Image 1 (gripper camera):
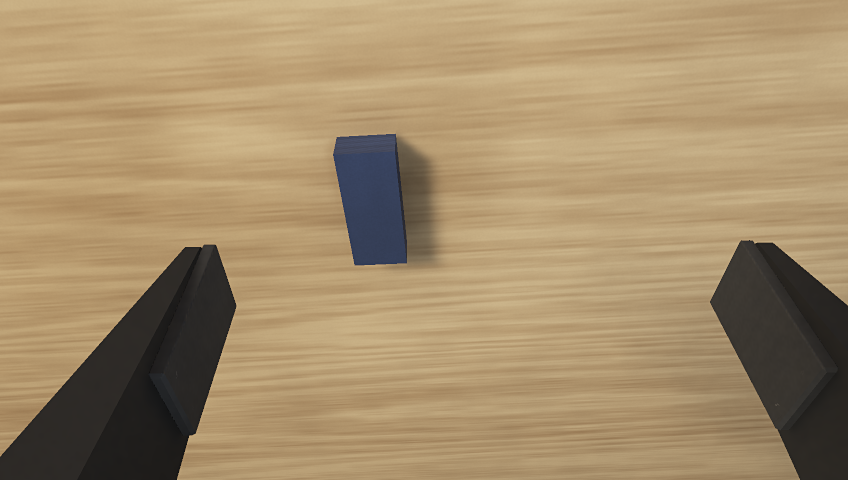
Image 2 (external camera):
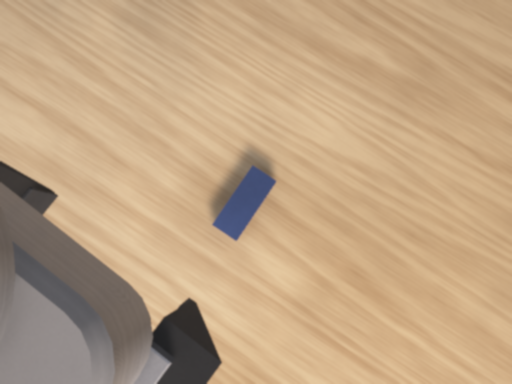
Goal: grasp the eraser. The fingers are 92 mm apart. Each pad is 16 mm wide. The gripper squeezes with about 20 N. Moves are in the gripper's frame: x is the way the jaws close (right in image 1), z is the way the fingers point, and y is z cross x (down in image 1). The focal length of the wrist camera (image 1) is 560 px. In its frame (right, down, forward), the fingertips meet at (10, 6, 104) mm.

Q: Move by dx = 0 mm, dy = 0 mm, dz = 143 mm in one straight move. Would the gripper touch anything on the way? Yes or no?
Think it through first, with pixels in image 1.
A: Path of the gripper's tip: (475, 273) to (446, 4)
Height above the table: 123 mm to -20 mm
After 123 mm, a finger hits the table at (589, 0).
Answer: Yes

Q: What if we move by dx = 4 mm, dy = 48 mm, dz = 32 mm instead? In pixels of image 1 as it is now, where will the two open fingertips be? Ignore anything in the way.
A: (310, 312) and (633, 309)

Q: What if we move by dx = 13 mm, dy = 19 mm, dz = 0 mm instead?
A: (313, 338) and (755, 334)
